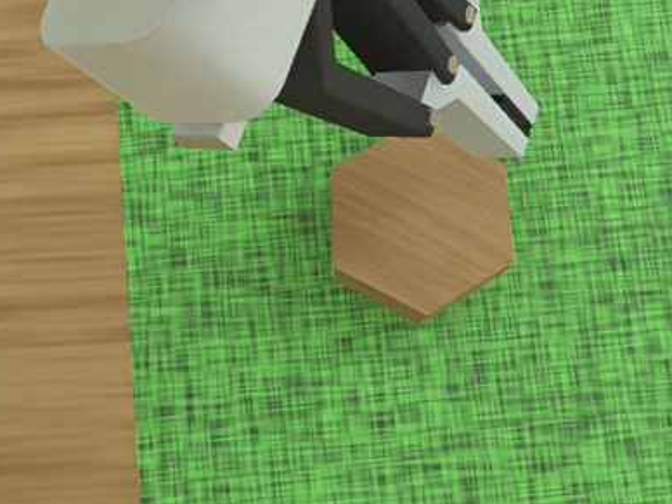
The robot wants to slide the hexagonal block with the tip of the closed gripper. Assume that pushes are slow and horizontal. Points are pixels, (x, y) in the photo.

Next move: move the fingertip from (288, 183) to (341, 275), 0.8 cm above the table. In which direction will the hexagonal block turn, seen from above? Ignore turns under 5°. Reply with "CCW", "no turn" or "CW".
CCW
